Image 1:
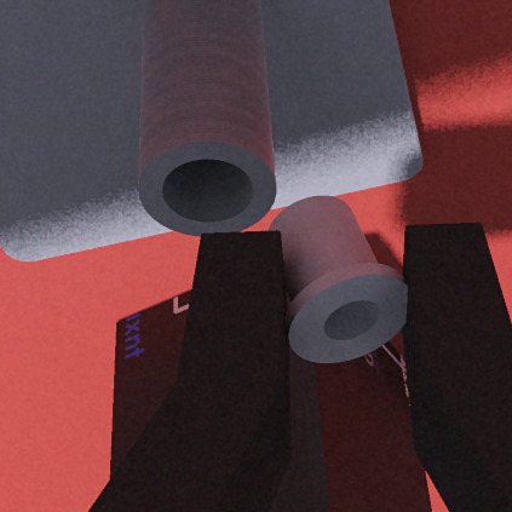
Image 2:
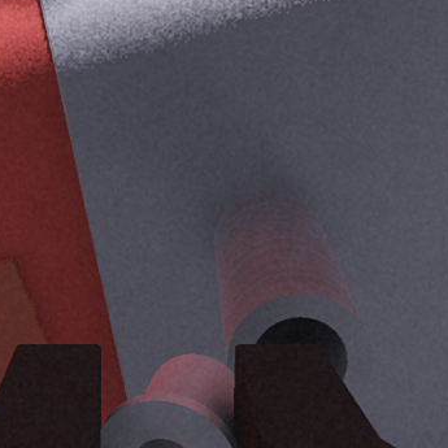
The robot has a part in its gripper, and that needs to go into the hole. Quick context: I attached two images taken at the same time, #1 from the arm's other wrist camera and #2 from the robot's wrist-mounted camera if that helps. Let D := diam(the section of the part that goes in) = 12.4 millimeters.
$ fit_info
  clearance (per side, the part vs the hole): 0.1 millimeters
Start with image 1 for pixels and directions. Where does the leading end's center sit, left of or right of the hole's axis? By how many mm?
13.7 mm right
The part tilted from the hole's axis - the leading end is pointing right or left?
left
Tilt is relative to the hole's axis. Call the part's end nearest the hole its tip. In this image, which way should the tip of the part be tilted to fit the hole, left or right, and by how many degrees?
Right, 13 degrees
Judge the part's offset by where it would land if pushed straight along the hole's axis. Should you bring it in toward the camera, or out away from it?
Out away from it
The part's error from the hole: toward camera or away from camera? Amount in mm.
Toward camera, 1.4 mm.
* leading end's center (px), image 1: [310, 229]
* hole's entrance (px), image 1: [208, 191]
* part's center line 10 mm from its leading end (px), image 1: [334, 281]
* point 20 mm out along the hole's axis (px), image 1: [211, 302]
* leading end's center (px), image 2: [197, 399]
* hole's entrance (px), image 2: [299, 361]
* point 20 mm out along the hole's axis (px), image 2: [318, 436]
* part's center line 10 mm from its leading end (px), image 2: [179, 439]
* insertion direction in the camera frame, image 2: [0.05, -0.24, 0.97]
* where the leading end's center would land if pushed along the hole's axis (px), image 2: [196, 366]
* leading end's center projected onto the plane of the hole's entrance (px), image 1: [305, 179]
